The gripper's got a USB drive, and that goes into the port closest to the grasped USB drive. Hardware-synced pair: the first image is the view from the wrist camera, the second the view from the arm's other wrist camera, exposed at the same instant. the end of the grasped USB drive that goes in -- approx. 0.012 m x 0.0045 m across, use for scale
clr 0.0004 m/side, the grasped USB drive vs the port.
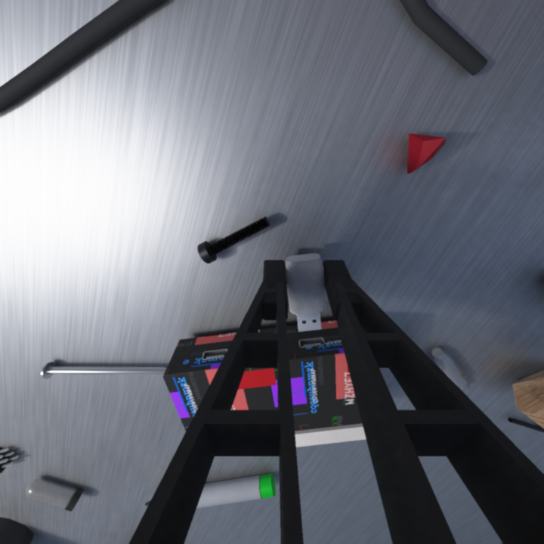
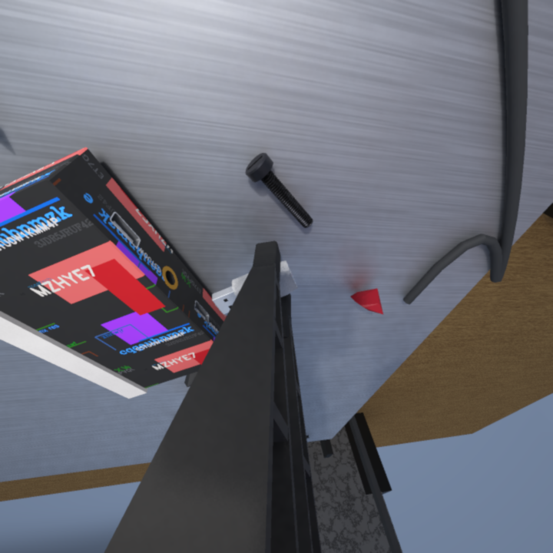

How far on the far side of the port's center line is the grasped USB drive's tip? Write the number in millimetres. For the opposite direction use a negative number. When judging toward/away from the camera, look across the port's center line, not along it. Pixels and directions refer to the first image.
+0.8
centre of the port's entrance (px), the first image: (311, 342)
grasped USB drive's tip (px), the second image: (217, 304)
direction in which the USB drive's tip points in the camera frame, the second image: [-0.92, 0.37, 0.09]
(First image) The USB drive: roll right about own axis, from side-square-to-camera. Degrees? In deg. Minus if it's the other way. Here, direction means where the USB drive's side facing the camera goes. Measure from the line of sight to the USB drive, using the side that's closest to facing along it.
+4.0
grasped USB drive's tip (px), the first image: (309, 328)
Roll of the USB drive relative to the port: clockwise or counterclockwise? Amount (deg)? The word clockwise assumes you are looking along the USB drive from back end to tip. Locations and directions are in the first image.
clockwise, 2.5°
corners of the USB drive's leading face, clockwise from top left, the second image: (211, 293), (223, 308), (223, 314), (211, 300)
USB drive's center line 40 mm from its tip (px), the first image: (302, 257)
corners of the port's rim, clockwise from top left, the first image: (299, 340), (322, 337), (324, 344), (300, 347)
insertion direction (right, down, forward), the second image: [-0.93, 0.34, 0.12]
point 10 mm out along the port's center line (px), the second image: (220, 305)
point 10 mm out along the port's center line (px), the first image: (310, 327)
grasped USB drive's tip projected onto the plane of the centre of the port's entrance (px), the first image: (310, 341)
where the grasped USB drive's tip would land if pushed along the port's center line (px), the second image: (201, 310)
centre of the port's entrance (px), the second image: (202, 312)
